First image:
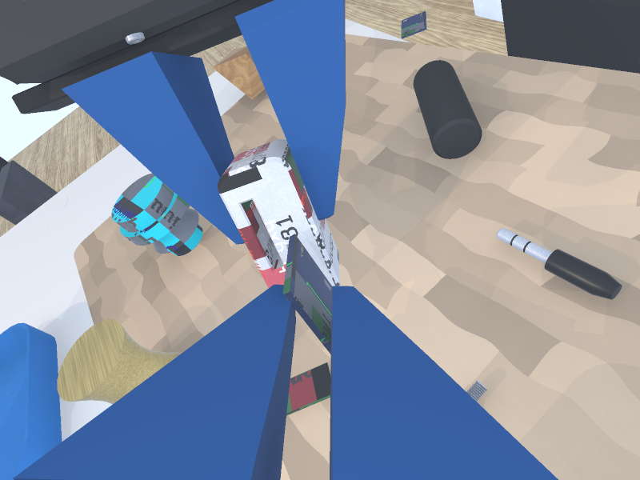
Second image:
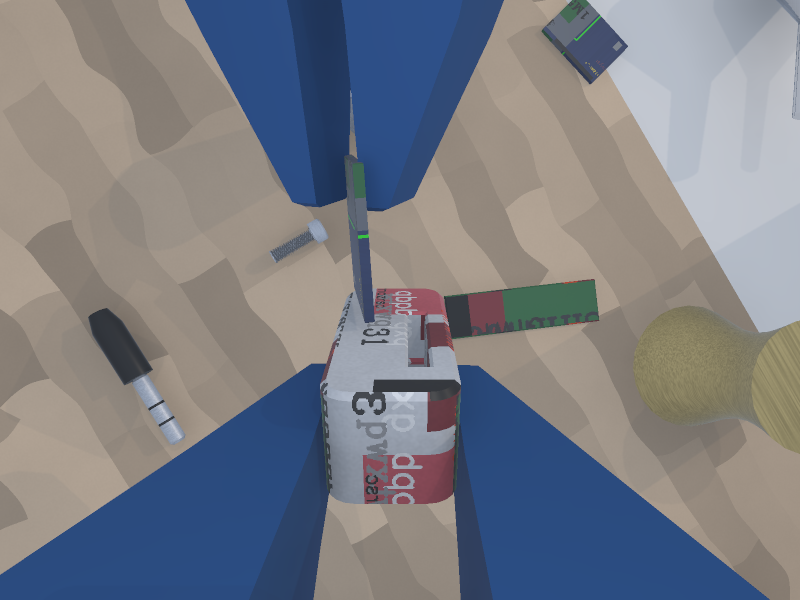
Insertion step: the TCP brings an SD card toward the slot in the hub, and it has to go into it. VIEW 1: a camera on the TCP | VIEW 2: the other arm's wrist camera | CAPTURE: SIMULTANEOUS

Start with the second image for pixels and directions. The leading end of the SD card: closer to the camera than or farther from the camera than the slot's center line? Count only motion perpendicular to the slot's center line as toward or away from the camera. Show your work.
The second image: leading end at (363, 303), slot at (417, 335)
The first image: leading end at (311, 262), slot at (263, 236)
Let g be the gap along the axis, d the offset away from the second image's camera, and s the offset to the right in the second image
s ≈ -11.6 mm
In the second image it looks 7.2 mm out along the axis: 0.91 g + 0.41 d + 0.02 s = 7.2
In the first image it looks 17.8 mm across the axis (right is positive): 0.67 d - 0.74 s = 17.8
Solving: g = 2.0 mm, d = 13.8 mm
So: farther
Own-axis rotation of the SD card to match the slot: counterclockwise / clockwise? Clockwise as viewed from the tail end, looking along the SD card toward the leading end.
clockwise
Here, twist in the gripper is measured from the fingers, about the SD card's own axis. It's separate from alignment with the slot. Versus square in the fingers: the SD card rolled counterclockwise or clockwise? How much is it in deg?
counterclockwise, 32°
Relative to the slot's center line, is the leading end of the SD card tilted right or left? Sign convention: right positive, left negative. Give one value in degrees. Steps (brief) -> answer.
Leading end at (363, 303)
30 mm back along its center line: (352, 168)
If it were straight, that would be at (359, 168)
The difference has a component of 6.5 px left
At about 4.83 px/mm, that's 6.5 / 4.83 = 1.3 mm
Its tail end leans asin(1.3 / 30) = 2° that way, so its leading end points right
So: 2
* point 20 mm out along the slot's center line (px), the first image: (252, 269)
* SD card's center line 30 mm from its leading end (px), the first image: (311, 319)
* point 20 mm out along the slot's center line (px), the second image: (418, 240)
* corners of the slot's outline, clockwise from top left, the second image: (407, 312), (424, 312), (430, 365), (408, 365)
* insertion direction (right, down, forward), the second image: [0.00, 0.93, 0.36]
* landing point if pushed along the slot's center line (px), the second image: (363, 311)
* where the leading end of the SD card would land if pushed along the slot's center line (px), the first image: (312, 259)
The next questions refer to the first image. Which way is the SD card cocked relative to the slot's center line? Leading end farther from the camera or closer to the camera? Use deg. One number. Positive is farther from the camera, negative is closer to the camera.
1
